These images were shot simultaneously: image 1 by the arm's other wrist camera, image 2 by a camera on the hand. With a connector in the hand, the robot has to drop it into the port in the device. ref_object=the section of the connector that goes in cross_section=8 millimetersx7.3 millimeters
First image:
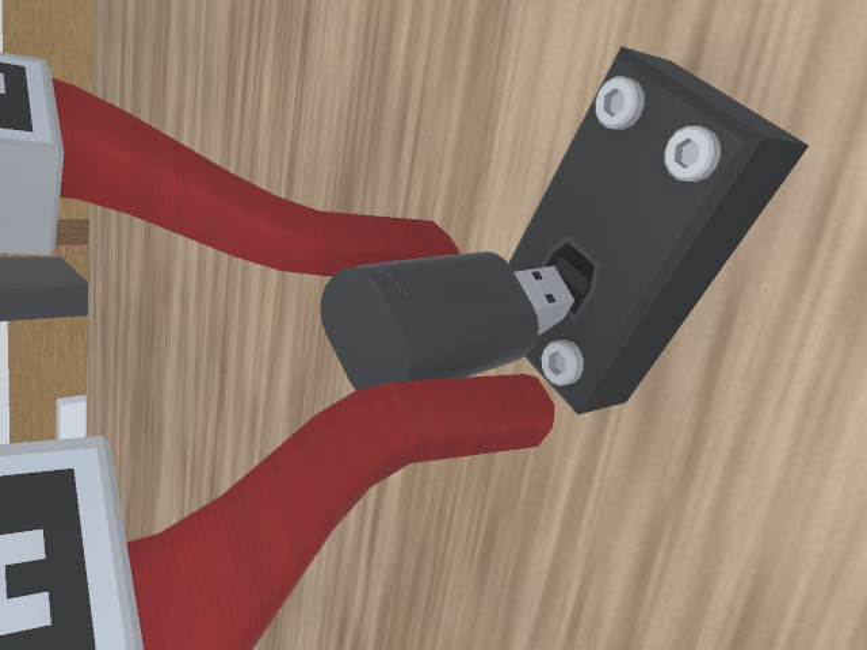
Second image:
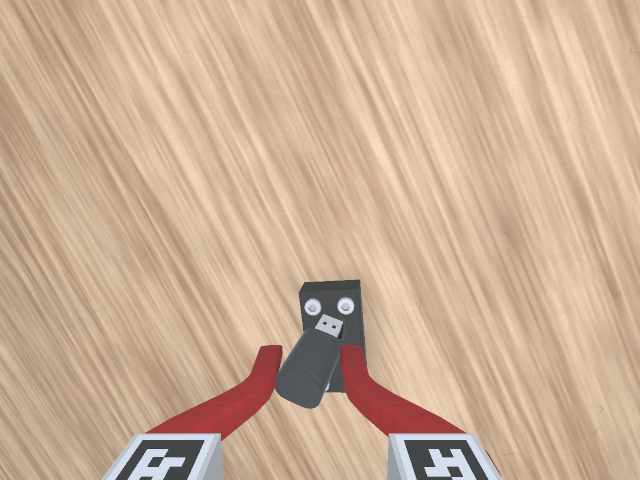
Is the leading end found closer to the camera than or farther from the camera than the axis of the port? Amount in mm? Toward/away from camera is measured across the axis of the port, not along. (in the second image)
Closer, 3.1 mm
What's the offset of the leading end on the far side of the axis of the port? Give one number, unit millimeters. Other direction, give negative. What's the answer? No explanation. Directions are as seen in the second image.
-3.1
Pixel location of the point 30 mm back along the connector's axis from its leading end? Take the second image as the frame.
[304, 376]
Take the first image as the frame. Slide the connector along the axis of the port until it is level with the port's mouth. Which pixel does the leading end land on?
[558, 295]
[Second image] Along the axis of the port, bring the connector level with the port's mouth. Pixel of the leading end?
[331, 322]
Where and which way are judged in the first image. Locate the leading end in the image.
[546, 296]
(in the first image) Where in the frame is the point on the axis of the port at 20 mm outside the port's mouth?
[464, 281]
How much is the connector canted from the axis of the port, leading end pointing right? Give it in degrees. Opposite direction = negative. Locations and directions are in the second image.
8.0
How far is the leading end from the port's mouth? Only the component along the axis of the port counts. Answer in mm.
2.7 mm
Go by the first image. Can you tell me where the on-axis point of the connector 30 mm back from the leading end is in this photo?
[402, 326]
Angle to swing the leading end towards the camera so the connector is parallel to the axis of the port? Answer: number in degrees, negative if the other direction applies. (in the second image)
-5.9
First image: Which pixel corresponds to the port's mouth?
[568, 275]
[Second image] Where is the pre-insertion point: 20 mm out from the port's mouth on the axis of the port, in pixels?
[327, 358]
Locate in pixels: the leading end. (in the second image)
[331, 325]
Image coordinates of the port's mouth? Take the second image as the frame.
[333, 330]
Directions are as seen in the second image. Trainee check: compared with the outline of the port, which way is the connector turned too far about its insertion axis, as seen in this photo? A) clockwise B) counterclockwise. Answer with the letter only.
A
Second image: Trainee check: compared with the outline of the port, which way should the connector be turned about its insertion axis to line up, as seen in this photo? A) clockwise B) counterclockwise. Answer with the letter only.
B
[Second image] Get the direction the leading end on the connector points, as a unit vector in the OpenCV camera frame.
[0.30, -0.27, 0.92]
